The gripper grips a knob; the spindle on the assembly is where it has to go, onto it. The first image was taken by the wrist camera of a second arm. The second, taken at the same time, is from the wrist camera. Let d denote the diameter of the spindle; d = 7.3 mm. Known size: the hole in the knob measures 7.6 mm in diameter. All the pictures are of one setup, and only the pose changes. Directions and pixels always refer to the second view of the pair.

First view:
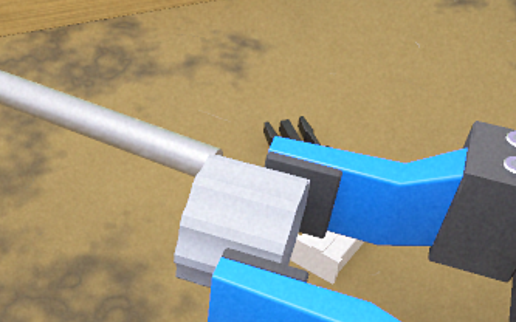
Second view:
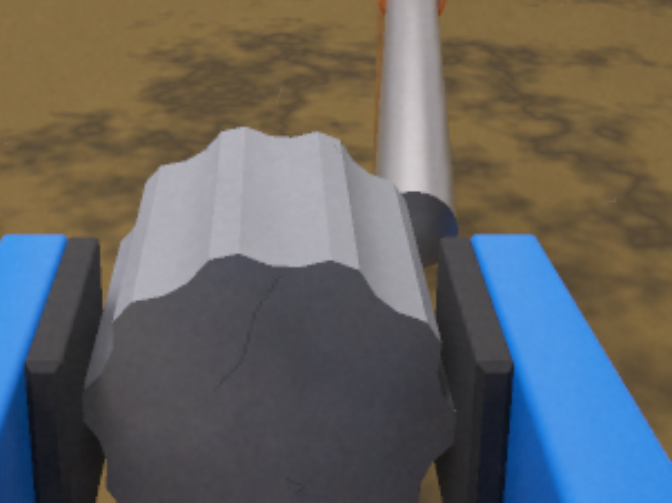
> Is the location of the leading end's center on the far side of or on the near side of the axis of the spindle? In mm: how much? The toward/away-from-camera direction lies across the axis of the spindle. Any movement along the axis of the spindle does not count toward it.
3.7 mm to the far side

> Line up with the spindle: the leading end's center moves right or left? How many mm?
11.8 mm right

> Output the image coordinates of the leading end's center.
(269, 261)

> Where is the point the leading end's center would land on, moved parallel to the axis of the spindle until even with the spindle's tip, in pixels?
(272, 248)

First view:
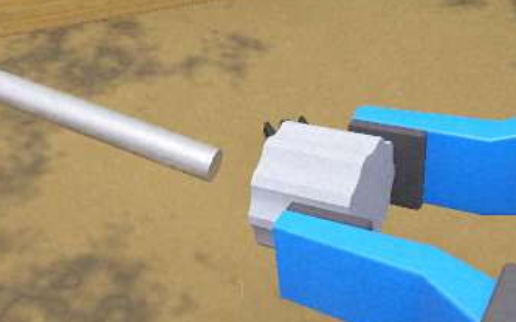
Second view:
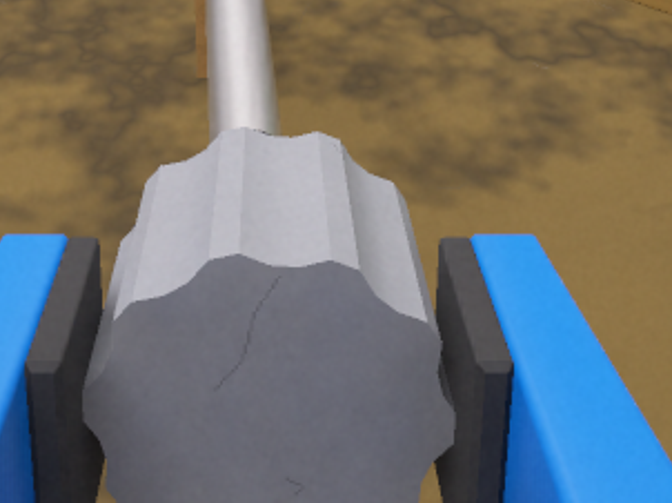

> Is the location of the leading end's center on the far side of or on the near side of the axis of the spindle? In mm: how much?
0.1 mm to the far side

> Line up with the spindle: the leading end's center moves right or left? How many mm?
1.2 mm left

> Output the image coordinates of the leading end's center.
(269, 261)

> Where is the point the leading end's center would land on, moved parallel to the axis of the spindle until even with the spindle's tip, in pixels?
(260, 158)

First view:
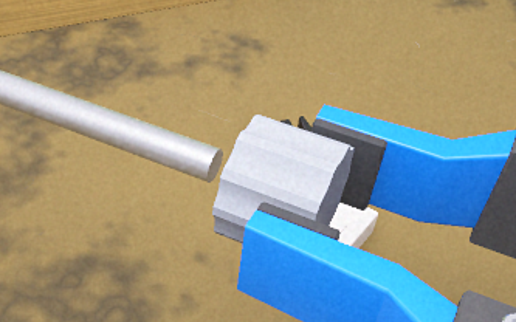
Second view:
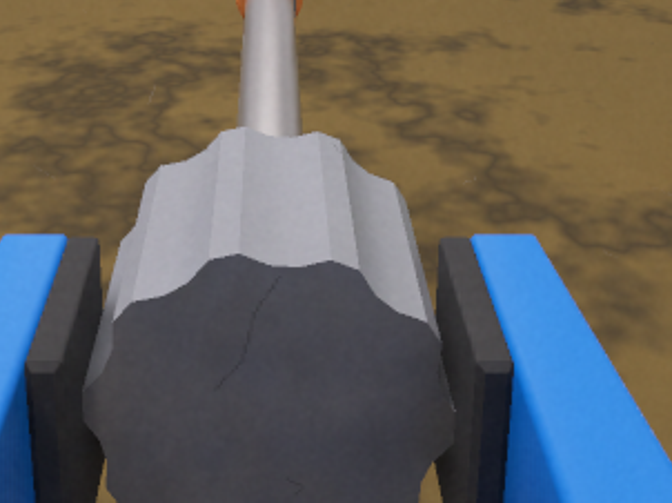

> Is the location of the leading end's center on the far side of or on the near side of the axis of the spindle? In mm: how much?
0.0 mm

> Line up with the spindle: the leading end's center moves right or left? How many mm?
0.0 mm

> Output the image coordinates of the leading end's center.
(269, 261)

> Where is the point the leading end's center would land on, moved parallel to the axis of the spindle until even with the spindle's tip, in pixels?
(269, 227)
